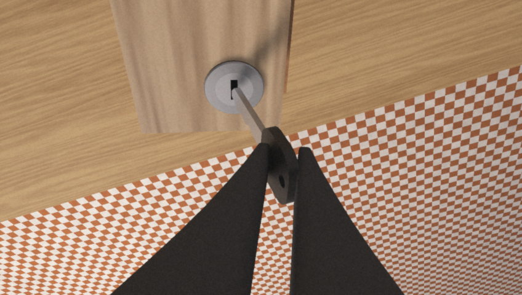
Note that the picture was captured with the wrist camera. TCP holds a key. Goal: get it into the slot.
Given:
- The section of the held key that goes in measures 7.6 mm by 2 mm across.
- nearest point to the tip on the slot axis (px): (234, 93)
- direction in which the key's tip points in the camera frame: [-0.36, -0.62, 0.69]
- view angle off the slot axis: 31 deg
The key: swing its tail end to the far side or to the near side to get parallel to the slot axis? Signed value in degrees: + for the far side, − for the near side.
-1
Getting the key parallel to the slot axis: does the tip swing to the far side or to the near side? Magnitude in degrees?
far side, 1 deg
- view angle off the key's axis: 36 deg
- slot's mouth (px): (234, 89)
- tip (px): (234, 93)
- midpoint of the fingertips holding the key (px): (282, 161)
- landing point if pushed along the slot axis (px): (234, 89)
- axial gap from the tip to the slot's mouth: 0.002 m
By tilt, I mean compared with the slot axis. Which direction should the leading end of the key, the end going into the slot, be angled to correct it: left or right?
right
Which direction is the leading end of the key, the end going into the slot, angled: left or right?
left
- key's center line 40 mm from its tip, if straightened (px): (239, 171)
